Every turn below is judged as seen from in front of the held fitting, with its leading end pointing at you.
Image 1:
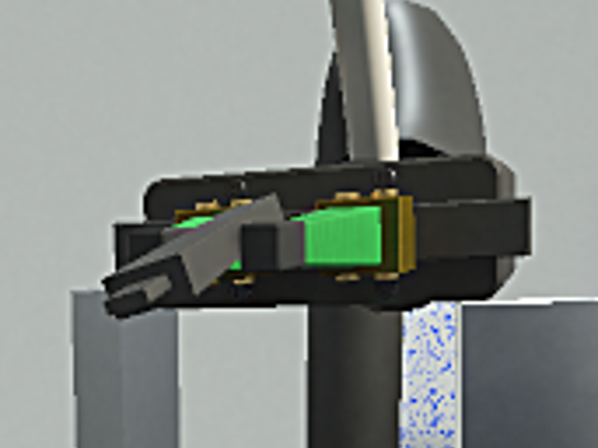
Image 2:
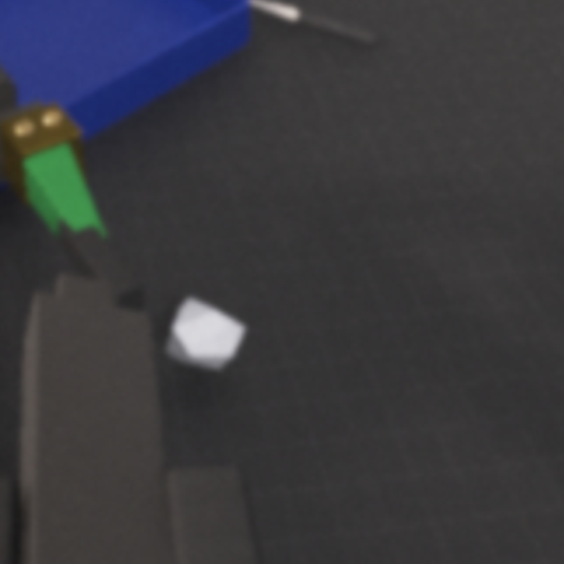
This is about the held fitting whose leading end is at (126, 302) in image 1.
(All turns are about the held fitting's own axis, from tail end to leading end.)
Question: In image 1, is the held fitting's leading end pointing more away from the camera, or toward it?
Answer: Toward
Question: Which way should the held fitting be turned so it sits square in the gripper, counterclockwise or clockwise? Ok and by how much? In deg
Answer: Clockwise, 15°
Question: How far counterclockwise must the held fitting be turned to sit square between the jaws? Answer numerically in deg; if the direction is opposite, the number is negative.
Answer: -15
